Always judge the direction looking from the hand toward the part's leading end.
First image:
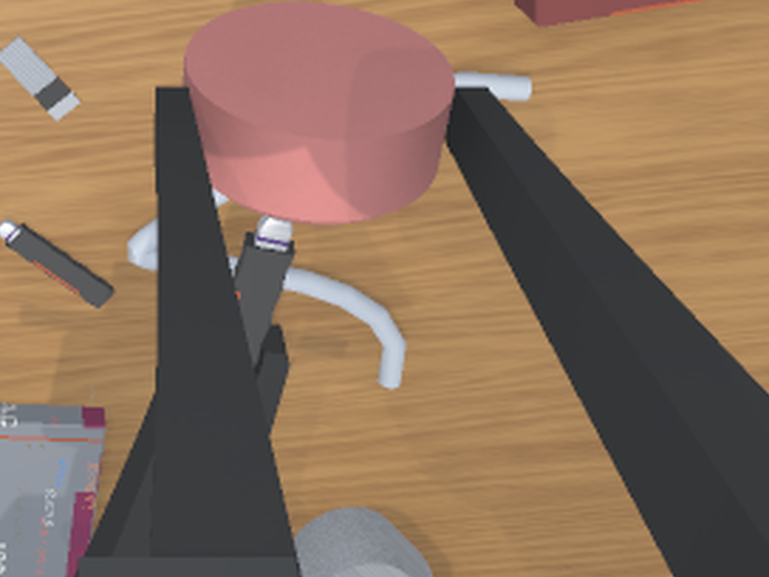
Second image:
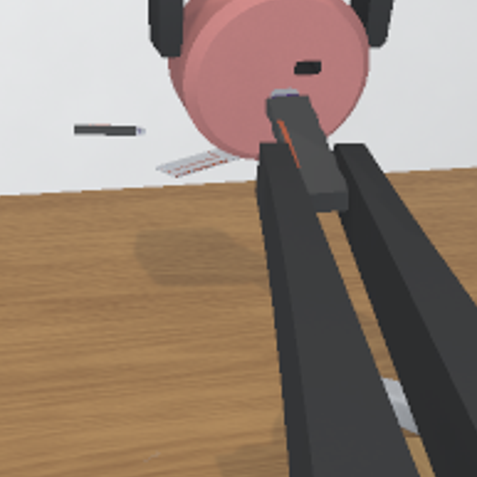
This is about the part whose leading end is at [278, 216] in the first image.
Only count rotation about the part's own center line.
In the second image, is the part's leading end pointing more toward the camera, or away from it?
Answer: Away
